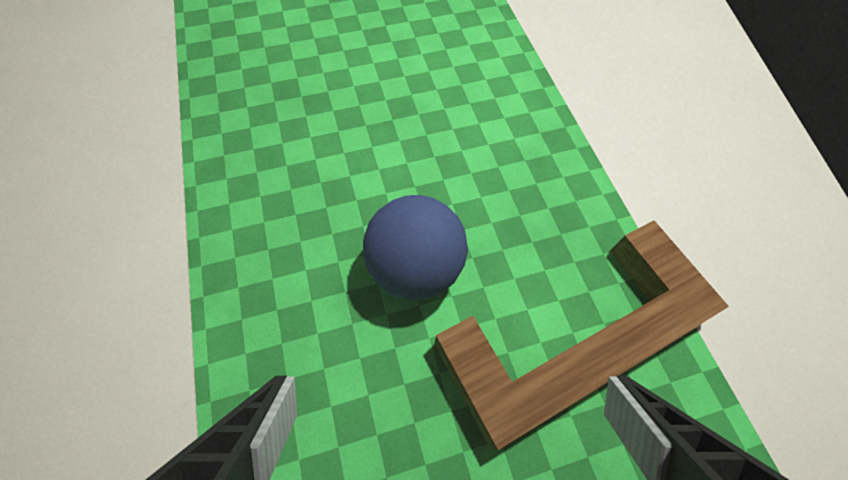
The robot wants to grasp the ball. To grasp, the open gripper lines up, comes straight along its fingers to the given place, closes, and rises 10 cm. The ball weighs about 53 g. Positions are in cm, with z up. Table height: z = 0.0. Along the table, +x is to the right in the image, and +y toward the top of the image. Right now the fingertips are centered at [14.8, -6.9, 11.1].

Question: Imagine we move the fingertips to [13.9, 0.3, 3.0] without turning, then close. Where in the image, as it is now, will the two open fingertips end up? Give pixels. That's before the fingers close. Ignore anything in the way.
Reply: [338, 263] and [498, 263]

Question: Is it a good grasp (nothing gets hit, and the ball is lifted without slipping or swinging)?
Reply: Yes

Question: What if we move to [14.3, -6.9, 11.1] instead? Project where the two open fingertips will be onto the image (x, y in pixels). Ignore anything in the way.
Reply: [275, 398] and [586, 398]

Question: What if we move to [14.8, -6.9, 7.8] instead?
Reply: [321, 405] and [565, 405]

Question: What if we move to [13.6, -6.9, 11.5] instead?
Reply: [243, 393] and [565, 393]

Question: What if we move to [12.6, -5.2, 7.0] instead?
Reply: [270, 359] and [494, 359]

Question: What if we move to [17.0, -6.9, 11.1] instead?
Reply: [377, 395] and [684, 395]

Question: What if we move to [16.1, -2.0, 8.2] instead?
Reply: [366, 267] and [582, 268]
